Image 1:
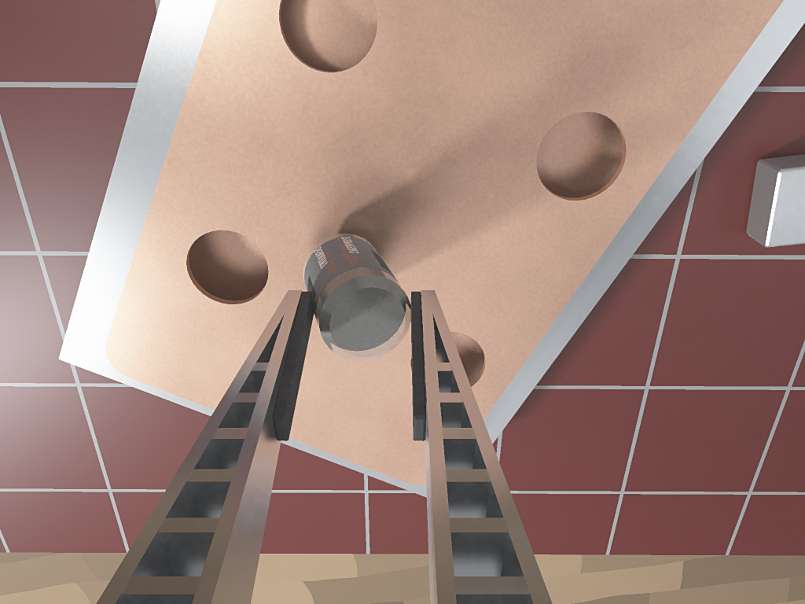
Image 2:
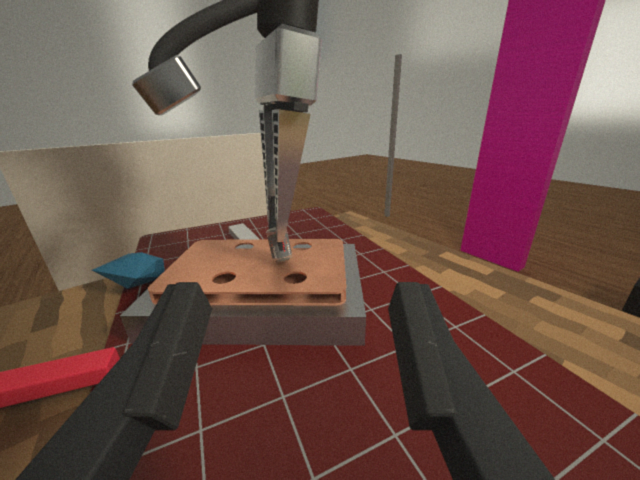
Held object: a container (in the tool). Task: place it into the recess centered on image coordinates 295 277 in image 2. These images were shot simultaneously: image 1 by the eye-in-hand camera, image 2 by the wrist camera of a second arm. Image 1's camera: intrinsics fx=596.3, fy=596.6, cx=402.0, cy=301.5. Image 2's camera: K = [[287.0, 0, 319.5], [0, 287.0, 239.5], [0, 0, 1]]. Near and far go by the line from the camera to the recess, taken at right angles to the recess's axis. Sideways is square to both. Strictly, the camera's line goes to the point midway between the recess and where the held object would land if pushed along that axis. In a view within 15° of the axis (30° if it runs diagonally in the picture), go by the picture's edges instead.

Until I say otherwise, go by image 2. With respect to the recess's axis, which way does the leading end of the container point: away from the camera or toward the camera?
Toward
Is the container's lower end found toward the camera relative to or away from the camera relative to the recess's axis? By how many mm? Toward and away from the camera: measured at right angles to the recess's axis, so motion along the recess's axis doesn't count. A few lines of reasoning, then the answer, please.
Image 2: leading end at [282, 260], recess at [295, 277]
Image 1: leading end at [341, 268], recess at [227, 268]
Let g be the gap along the axis, d the offset away from image 2's camera, and s the offset to the right in image 2
s ≈ -10.6 mm
In image 2 it looks 18.5 mm out along the axis: 0.85 g + 0.52 d + 0.01 s = 18.5
In image 1 it looks 24.5 mm across the axis (right is positive): 0.95 d + 0.32 s = 24.5
Solving: g = 3.9 mm, d = 29.4 mm
Final answer: Away, 29.4 mm
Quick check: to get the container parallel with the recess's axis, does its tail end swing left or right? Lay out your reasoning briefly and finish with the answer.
Leading end at [282, 260]
30 mm back along its center line: [276, 231]
If it were straight, that would be at [280, 233]
The difference has a component of 3.8 px left
At about 1.02 px/mm, that's 3.8 / 1.02 = 3.7 mm
Its tail end leans asin(3.7 / 30) = 7° that way, so its leading end points right
Final answer: Right
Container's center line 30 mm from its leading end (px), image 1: [364, 316]
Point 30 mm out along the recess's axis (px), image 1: [193, 323]
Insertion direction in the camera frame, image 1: [0.00, -0.46, 0.89]
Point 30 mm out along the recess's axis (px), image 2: [293, 248]
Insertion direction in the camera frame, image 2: [0.03, 0.91, 0.41]
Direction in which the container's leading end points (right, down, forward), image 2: [0.18, 0.96, 0.20]
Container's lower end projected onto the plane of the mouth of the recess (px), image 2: [283, 263]
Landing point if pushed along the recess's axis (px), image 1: [342, 262]
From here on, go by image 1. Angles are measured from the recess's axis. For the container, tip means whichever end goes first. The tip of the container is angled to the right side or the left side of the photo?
It is angled to the left side.
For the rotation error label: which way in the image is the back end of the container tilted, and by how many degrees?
Right, 12°
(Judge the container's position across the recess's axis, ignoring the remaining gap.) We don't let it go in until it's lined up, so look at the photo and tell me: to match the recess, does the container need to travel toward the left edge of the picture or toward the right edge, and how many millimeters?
Toward the left edge, 27.4 mm
